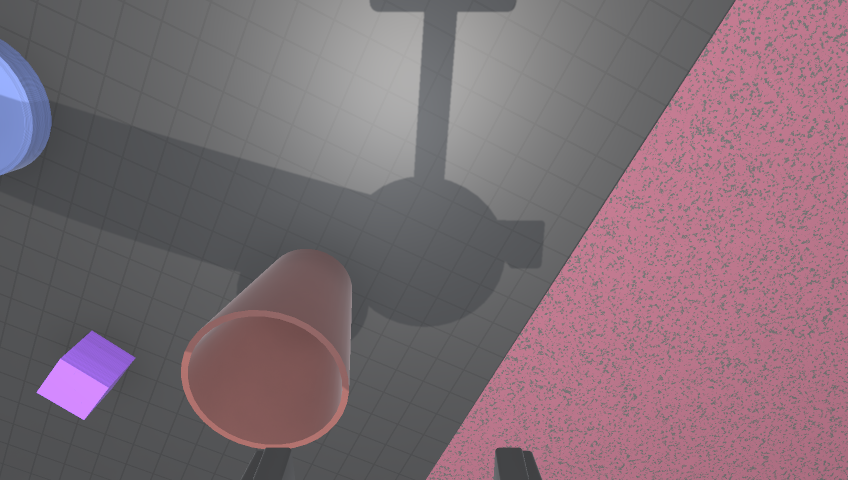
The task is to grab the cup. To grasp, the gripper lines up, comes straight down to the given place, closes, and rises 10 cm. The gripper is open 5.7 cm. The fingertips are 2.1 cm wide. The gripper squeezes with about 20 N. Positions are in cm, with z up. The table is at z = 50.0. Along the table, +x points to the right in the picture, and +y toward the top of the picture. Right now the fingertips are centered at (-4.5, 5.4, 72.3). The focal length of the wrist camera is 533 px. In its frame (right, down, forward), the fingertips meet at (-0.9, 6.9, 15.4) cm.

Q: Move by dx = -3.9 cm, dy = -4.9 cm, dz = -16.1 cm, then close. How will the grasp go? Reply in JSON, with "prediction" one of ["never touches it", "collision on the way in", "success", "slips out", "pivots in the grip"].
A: {"prediction": "success"}

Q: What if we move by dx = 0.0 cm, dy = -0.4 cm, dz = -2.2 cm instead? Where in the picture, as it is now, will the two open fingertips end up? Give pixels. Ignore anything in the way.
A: (311, 437) and (485, 437)

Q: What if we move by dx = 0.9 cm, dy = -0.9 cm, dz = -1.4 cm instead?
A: (336, 464) and (515, 465)

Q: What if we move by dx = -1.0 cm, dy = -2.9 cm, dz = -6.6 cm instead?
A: (313, 410) and (447, 410)

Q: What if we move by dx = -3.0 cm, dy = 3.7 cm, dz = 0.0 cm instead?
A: (168, 369) and (384, 369)

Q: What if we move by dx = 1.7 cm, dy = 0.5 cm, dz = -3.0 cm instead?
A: (365, 396) and (534, 396)

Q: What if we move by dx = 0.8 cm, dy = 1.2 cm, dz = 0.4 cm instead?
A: (317, 457) and (526, 458)
